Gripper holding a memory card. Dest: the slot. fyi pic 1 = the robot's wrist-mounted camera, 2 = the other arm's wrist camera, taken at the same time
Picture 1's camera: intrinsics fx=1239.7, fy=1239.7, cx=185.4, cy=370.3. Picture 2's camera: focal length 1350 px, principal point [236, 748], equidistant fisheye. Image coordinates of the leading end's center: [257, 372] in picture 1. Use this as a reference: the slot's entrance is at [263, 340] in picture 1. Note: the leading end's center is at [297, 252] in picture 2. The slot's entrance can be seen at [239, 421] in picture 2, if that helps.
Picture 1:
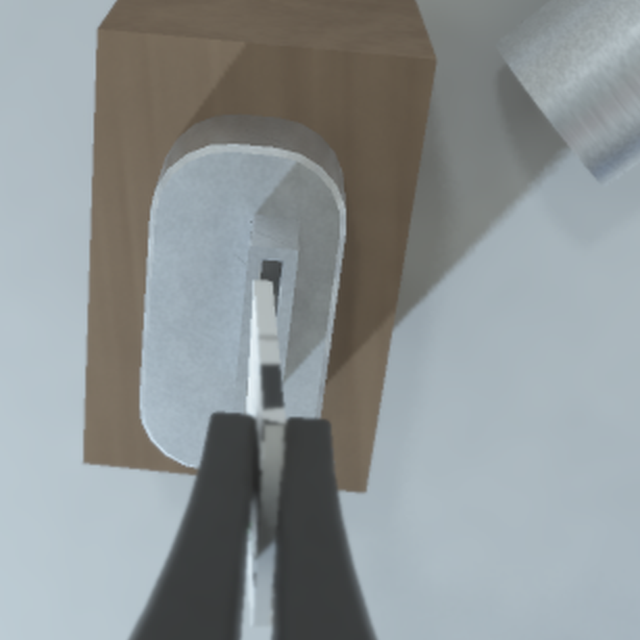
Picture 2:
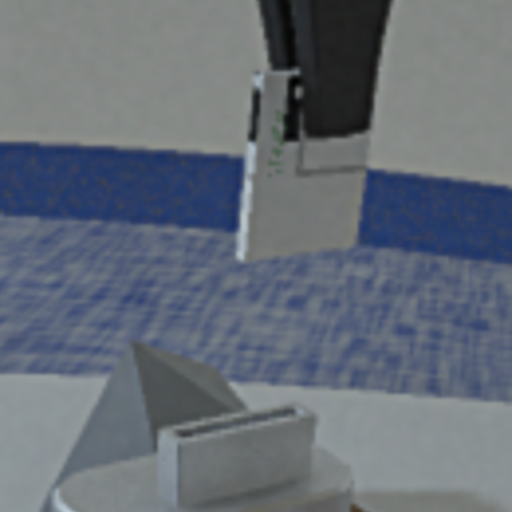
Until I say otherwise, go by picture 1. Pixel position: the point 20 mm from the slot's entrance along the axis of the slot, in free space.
[258, 409]

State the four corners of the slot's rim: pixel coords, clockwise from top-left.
[262, 260], [282, 262], [265, 415], [246, 413]

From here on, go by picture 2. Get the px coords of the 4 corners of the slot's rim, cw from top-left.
[174, 431], [292, 407], [302, 412], [182, 437]

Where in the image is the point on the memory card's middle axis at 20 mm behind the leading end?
[311, 140]

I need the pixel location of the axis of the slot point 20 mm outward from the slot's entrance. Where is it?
[246, 312]

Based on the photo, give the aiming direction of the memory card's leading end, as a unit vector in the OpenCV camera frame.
[-0.09, 0.76, 0.64]

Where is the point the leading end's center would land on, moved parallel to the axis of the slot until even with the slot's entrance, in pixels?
[286, 410]

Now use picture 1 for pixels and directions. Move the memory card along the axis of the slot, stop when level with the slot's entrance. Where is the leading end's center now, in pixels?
[265, 273]

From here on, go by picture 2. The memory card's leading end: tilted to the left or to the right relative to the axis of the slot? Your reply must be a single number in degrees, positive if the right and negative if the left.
-2.3

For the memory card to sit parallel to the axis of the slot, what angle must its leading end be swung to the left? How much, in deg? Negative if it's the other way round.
-2.3

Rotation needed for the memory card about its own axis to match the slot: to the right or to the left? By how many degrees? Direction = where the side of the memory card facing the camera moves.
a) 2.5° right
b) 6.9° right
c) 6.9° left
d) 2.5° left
d

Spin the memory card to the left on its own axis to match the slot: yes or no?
Yes

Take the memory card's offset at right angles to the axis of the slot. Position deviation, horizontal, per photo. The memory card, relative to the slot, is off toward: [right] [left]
Right

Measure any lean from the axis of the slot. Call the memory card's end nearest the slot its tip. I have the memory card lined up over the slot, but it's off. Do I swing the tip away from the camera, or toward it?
Toward the camera.

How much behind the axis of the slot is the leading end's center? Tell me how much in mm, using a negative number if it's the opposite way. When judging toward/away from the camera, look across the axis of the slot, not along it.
6.7

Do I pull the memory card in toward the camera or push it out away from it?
Pull it in toward the camera, 6.7 mm.
